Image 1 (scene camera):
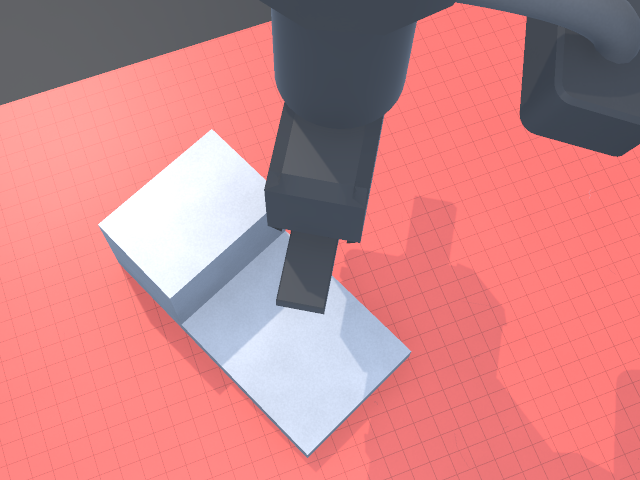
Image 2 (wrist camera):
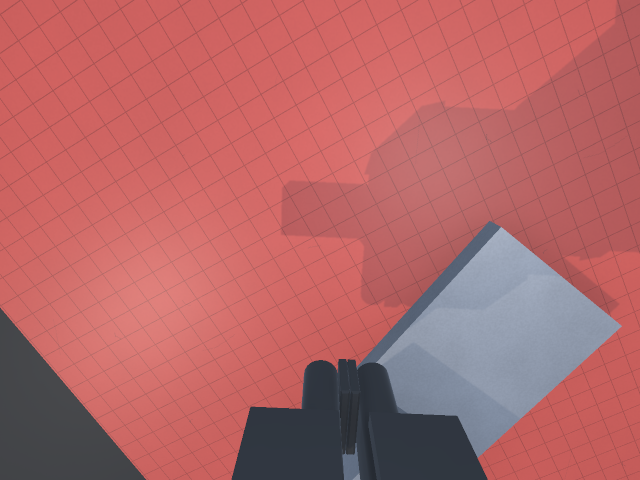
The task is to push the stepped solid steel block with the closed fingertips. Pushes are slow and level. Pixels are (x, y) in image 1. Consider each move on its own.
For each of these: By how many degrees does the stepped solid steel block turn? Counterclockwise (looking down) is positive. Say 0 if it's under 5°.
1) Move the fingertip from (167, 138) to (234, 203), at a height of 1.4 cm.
-13
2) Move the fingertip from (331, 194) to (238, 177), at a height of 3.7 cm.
24
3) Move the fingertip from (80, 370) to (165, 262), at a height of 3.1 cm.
-15
